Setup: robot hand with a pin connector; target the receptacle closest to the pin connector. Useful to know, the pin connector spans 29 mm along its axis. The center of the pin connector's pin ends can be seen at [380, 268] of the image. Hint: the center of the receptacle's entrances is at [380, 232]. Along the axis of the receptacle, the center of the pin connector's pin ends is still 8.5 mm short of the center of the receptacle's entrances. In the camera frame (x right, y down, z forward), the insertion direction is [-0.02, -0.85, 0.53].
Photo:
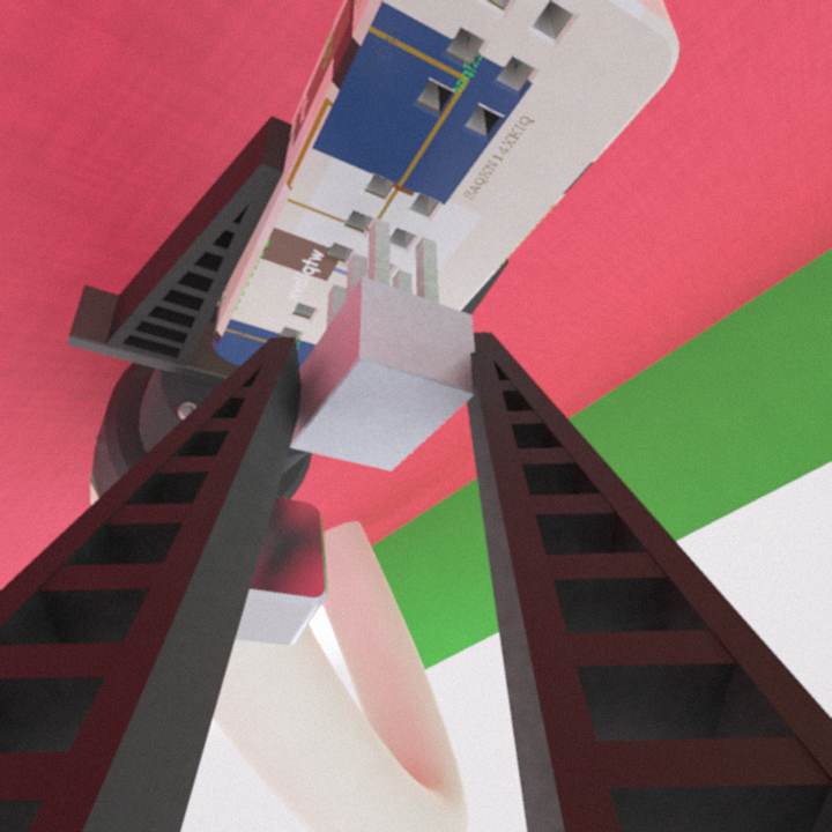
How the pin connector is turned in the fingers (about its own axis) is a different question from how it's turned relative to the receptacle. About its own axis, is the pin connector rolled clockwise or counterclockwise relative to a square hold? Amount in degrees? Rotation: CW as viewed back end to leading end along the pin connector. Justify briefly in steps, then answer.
Across its leading end, its midline runs from [350, 257] to [408, 278]
Square in the fingers, that would run from [348, 269] to [412, 267]
So it's rolled about 30° clockwise
Answer: clockwise, 30°
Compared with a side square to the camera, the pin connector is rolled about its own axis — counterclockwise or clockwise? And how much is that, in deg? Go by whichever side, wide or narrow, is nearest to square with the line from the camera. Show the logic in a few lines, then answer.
Across its leading end, its midline runs from [350, 257] to [408, 278]
Square to the camera, that would run from [347, 267] to [412, 269]
So it's rolled about 25° clockwise
Answer: clockwise, 25°
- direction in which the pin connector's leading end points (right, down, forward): [-0.02, -0.85, 0.53]
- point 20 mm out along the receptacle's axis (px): [378, 324]
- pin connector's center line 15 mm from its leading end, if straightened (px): [379, 341]
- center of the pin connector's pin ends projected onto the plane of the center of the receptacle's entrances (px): [380, 231]
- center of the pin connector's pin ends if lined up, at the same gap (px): [379, 269]
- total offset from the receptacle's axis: 0.2 mm
